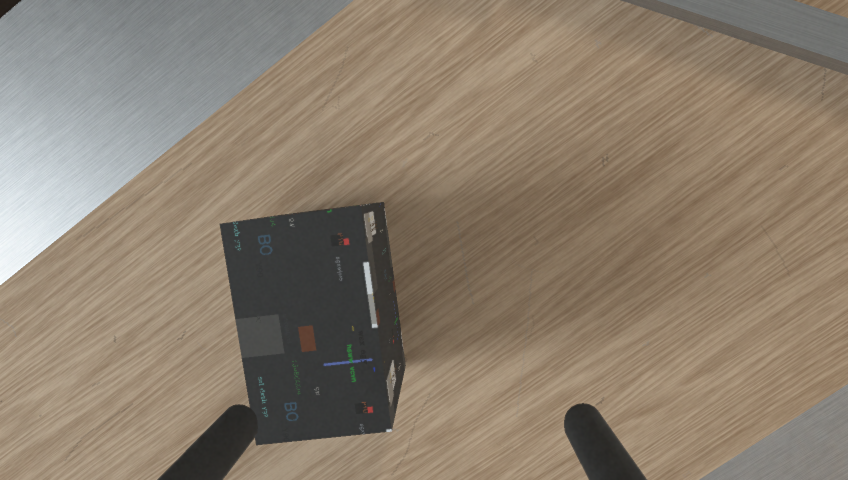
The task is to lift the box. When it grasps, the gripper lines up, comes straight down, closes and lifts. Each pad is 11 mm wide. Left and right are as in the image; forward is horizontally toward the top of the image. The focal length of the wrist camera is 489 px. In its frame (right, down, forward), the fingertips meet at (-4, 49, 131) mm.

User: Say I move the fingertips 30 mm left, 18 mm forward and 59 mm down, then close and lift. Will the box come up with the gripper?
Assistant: Yes
